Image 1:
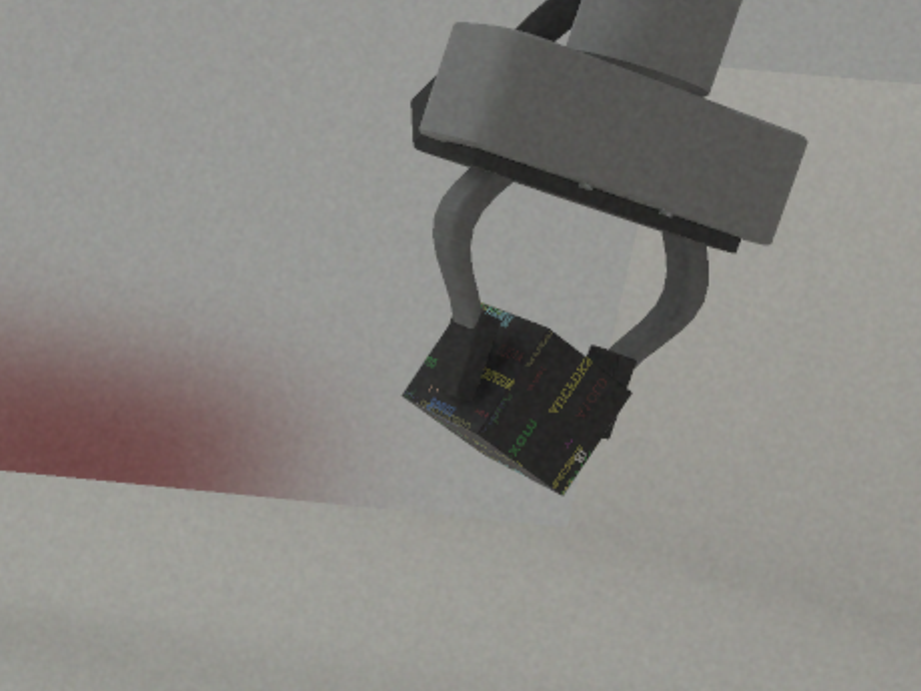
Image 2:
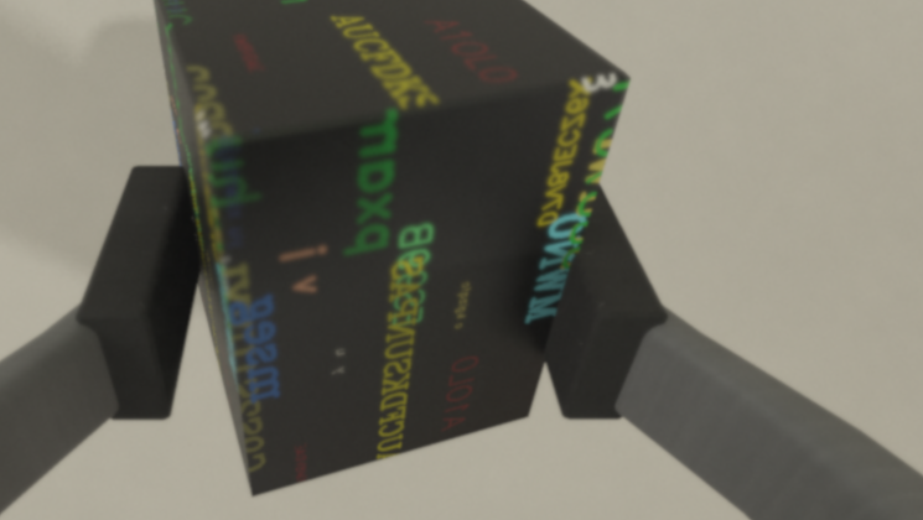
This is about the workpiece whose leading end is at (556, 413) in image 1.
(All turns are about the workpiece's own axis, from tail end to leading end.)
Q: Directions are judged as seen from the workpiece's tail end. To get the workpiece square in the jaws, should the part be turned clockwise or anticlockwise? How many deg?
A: clockwise, 17.6°
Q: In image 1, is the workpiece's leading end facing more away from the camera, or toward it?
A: toward
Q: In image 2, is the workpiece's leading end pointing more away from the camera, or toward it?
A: away
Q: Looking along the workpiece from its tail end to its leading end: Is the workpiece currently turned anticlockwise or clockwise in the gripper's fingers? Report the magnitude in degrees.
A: anticlockwise, 17.6°
